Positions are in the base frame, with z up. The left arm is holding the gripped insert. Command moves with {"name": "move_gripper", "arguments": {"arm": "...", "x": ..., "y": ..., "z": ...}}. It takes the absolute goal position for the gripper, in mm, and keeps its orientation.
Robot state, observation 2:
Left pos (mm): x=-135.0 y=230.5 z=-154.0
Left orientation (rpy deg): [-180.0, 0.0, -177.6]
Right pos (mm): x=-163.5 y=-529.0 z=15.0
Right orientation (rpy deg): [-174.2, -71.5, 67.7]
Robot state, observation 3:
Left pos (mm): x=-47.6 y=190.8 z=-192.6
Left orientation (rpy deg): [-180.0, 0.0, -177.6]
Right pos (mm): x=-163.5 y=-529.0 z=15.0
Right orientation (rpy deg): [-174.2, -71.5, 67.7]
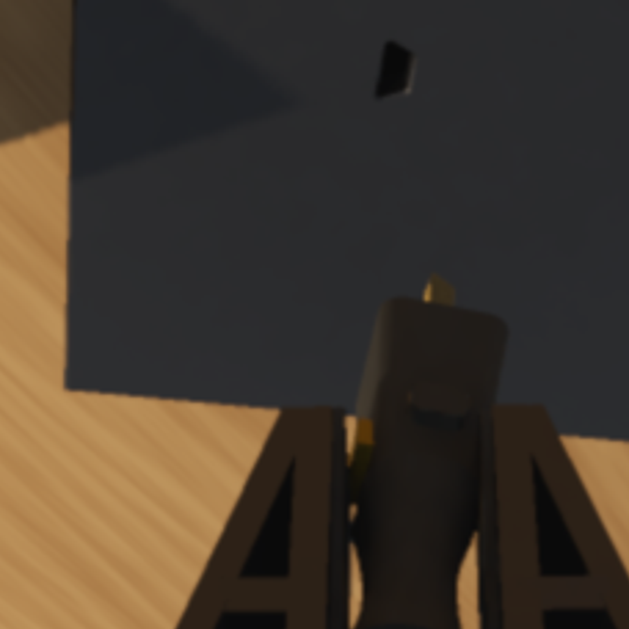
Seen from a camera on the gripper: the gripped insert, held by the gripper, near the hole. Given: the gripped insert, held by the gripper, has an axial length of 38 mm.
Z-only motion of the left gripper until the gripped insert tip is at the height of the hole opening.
{"name": "move_gripper", "arguments": {"arm": "left", "x": -47.6, "y": 190.8, "z": -217.1}}

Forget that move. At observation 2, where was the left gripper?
x=-135.0 y=230.5 z=-154.0

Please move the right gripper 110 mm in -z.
{"name": "move_gripper", "arguments": {"arm": "right", "x": -163.5, "y": -529.0, "z": -95.0}}
